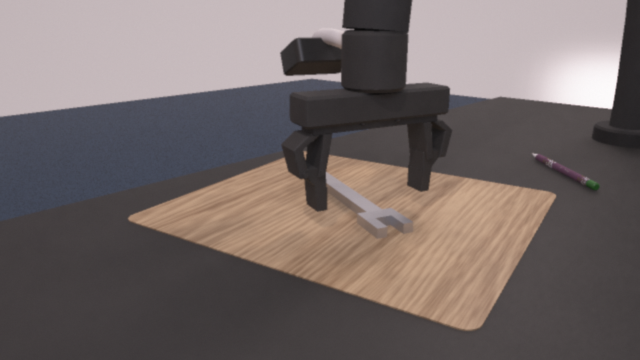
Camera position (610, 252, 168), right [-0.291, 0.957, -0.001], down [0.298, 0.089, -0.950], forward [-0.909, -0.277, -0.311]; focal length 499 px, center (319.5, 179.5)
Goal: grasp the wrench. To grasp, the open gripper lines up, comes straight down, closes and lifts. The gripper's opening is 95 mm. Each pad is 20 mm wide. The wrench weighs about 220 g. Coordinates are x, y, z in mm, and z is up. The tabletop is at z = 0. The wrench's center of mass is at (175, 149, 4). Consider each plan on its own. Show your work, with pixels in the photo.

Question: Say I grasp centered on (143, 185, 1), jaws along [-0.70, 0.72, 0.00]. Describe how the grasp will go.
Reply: Open fingertips: (351, 202) and (430, 187)
Their height above the table: 1 mm
Way in: a finger hits the wrench at (345, 191).
Answer: A finger hits the wrench on the way in.

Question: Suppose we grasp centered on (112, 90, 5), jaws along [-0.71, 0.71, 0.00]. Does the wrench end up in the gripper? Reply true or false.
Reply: Open fingertips: (270, 179) and (347, 167)
Their height above the table: 5 mm
Way in: clear.
The fingers overlap it by 4 mm from their tips.
Width at the pads: 15 mm
Once gripped, the pads press on it head-on.
Weight: about 220 g
Center of mass: (349, 197), 86 mm horizontally from the middle of where it's gripped
The pads can hold that.
Answer: true
